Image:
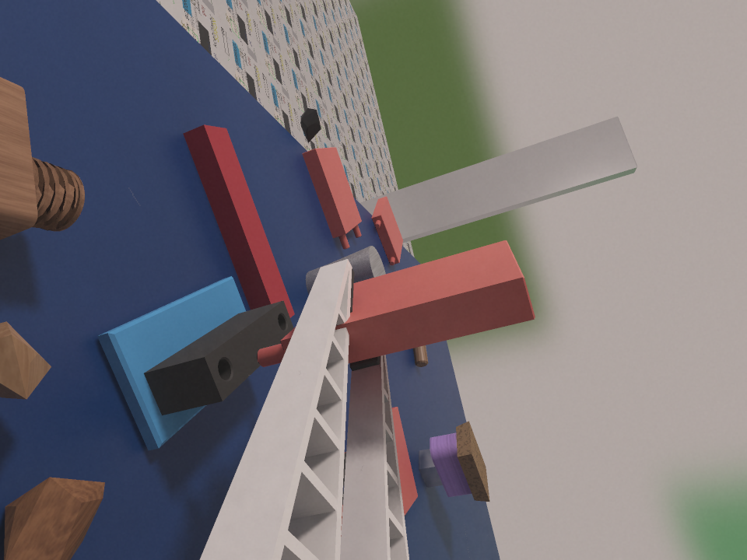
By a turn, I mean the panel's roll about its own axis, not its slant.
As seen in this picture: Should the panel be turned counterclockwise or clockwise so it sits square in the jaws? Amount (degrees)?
Counterclockwise, 27°
